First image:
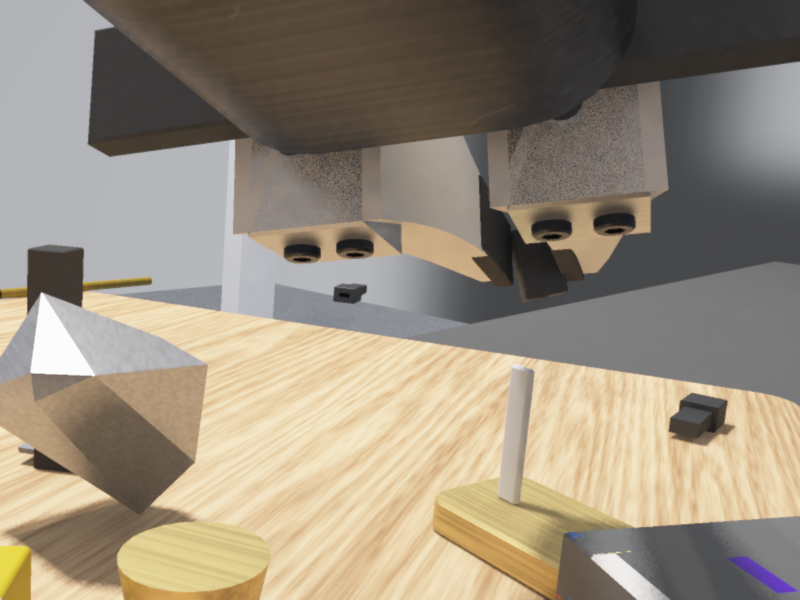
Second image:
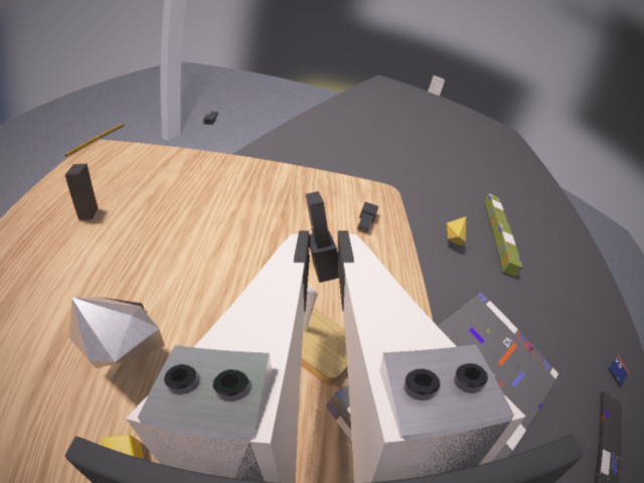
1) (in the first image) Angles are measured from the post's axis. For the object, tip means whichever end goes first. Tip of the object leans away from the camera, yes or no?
No
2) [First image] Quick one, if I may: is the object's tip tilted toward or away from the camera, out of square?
Toward
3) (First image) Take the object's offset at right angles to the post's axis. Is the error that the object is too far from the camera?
No
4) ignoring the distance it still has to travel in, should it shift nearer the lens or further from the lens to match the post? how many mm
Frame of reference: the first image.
further from the lens, 3.2 mm
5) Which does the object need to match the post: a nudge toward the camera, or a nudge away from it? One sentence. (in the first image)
It needs a nudge away from the camera.
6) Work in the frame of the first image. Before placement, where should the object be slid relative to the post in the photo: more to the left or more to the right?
It should be slid more to the left.
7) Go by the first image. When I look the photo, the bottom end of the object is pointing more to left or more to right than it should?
right
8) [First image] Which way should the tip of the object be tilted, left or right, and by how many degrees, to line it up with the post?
Left, 18.3 degrees
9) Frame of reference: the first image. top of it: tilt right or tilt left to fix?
right
